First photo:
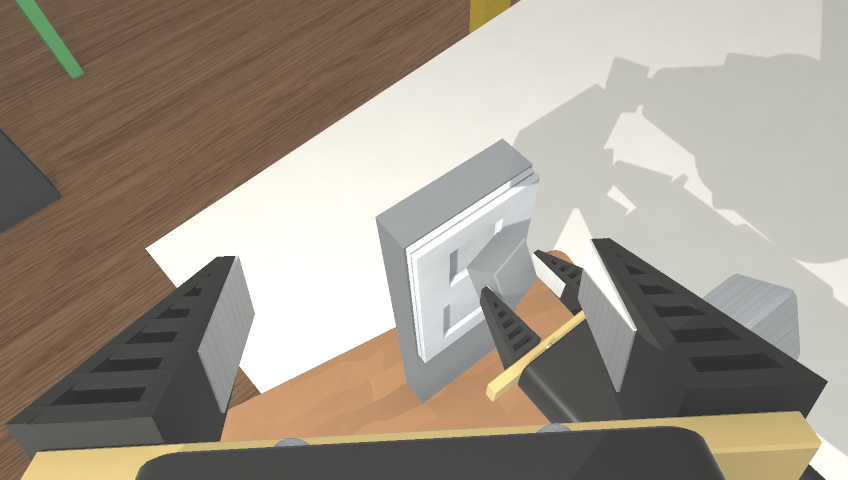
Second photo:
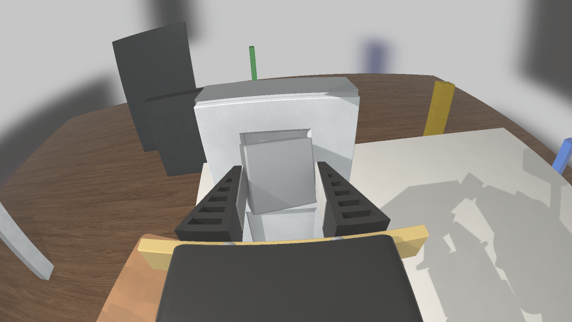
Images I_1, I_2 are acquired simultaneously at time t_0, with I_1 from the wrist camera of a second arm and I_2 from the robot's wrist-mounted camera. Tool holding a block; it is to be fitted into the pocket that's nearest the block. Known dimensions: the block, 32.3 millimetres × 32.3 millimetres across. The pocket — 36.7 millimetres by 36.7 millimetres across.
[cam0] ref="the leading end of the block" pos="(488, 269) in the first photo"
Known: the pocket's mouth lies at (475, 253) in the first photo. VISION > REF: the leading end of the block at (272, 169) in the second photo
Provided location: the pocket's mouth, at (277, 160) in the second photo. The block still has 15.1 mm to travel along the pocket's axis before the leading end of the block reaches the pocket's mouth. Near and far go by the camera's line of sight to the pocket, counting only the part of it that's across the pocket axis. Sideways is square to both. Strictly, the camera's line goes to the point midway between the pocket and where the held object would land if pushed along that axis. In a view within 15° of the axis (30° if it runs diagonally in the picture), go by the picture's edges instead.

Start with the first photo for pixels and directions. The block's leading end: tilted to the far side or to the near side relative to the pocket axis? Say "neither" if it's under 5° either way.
Far side

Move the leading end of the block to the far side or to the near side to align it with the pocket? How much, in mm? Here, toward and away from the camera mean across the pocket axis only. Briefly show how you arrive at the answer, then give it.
The first photo: leading end at (488, 269), pocket at (475, 253)
The second photo: leading end at (272, 169), pocket at (277, 160)
Let g be the gap along the axis, d the offset away from the first photo's camera, and s the offset to the right in the first photo
s ≈ -0.8 mm
In the first photo it looks 12.0 mm out along the axis: 0.93 g + 0.38 d = 12.0
In the second photo it looks 5.1 mm out along the axis: 0.57 g + 0.74 d - 0.35 s = 5.1
Solving: g = 14.9 mm, d = -5.0 mm
Answer: 5.0 mm to the far side

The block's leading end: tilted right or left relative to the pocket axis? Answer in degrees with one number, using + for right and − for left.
-25
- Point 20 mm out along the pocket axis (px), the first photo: (497, 276)
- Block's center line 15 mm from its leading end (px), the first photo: (509, 274)
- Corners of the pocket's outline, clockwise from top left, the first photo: (452, 254), (500, 221), (495, 253), (452, 284)
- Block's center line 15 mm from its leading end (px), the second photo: (279, 174)
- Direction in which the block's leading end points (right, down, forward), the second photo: [-0.28, -0.11, 0.95]
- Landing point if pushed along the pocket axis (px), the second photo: (272, 154)
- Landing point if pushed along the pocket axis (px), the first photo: (472, 252)

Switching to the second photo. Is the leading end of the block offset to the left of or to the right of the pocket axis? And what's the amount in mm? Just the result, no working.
3.0 mm left

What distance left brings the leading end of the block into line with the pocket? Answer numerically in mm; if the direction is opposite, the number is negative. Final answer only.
-3.0
